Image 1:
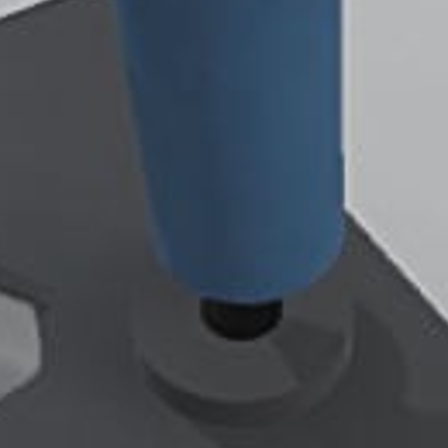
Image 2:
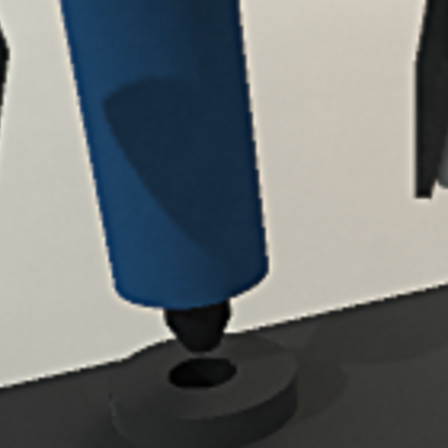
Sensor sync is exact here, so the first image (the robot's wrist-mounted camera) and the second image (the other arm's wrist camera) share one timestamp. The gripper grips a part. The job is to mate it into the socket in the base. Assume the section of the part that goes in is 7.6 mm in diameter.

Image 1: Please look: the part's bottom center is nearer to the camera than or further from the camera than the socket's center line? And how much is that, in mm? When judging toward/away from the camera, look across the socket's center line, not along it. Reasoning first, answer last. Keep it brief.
Image 1: bottom at (255, 289), socket at (241, 307)
Image 2: bottom at (202, 344), socket at (202, 372)
Let g be the gap along the axis, d the offset away from image 1's camera, and s the offset to the right in image 1
s ≈ 1.3 mm
In image 1 it looks 1.6 mm out along the axis: 0.61 g + 0.79 d - 0.01 s = 1.6
In image 2 it looks 3.1 mm out along the axis: 0.89 g + 0.12 d + 0.43 s = 3.1
Solving: g = 2.9 mm, d = -0.2 mm
Answer: nearer, 0.2 mm

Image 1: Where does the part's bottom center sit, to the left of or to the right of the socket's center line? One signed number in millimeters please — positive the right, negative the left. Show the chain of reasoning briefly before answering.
Bottom at (255, 289), socket at (241, 307)
Gap along the axis ≈ 2.8 mm
Pushed straight in, it lands at (255, 308)
Its miss has a component of 13.7 px to the right
Scale that way ≈ 10.49 px/mm
Offset = 13.7 / 10.49 = 1.3 mm
Answer: 1.3

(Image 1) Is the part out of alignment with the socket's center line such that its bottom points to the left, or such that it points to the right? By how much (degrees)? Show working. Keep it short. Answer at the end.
Bottom at (255, 289)
30 mm back along its center line: (232, 43)
If it were straight, that would be at (246, 45)
The difference has a component of 14.0 px to the left
At about 13.07 px/mm, that's 14.0 / 13.07 = 1.1 mm
Its rear end leans asin(1.1 / 30) = 2° that way, so its bottom points to the right
Answer: right, 2°

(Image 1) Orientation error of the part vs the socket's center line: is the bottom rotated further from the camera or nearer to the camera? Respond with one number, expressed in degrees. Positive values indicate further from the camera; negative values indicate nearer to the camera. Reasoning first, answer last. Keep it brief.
If it were straight, the part would be seen about 38° from end-on
It's seen about 39° from end-on
Its rear end leans 39 - 38 = 1° further from the camera, so its bottom points nearer to the camera
Answer: -1

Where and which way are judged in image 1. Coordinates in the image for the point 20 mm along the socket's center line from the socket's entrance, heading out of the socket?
(235, 162)

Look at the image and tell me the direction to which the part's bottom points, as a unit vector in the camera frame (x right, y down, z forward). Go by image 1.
[0.03, 0.66, 0.75]

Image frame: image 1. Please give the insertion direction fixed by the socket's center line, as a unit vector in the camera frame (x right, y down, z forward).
[-0.01, 0.65, 0.76]

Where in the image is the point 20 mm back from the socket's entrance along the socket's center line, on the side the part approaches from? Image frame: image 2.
(180, 201)

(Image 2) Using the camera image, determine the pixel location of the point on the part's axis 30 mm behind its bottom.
(161, 75)

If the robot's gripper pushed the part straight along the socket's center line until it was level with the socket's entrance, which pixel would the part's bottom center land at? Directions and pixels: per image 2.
(205, 367)

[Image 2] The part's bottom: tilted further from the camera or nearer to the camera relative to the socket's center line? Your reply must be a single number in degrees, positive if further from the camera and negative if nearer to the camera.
2
